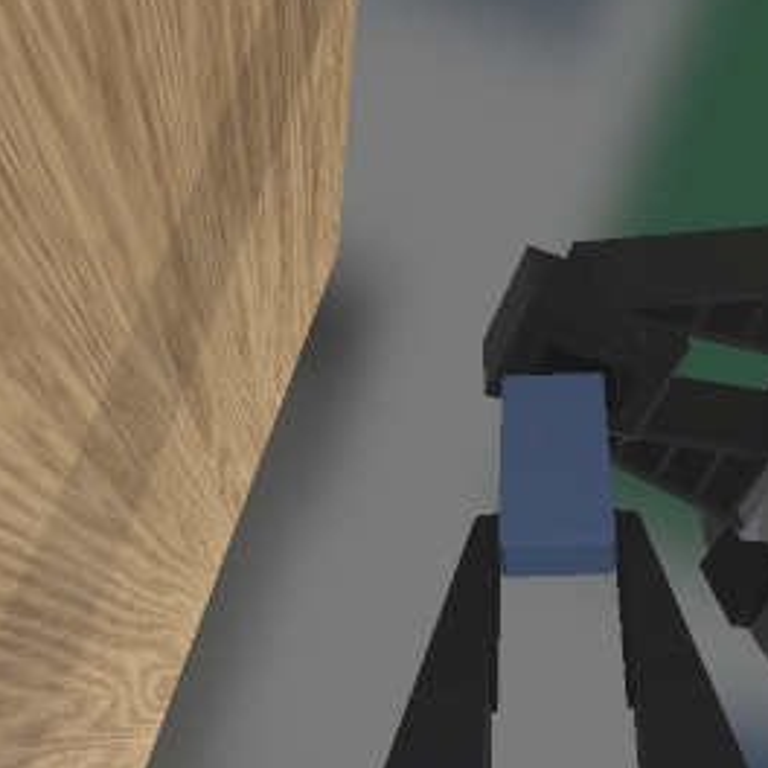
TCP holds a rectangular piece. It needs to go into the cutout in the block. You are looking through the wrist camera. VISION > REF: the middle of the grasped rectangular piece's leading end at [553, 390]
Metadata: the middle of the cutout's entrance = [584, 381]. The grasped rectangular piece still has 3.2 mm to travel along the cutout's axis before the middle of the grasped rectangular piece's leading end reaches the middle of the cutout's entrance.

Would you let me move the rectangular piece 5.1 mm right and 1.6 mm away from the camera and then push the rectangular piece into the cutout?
No. Swing the rectangular piece's back end 4 degrees right and 6 degrees towards the camera, pivoting on its tip. Roll it 26 degrees clockwise, as seen from its back end. Then make that move, and push it straight in.
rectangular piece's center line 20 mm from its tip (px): [555, 485]
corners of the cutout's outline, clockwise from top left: [548, 345], [641, 375], [617, 416], [527, 387]
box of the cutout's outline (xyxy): [527, 345, 641, 416]
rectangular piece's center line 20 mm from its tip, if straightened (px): [564, 473]
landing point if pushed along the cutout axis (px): [551, 378]
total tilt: 8 degrees
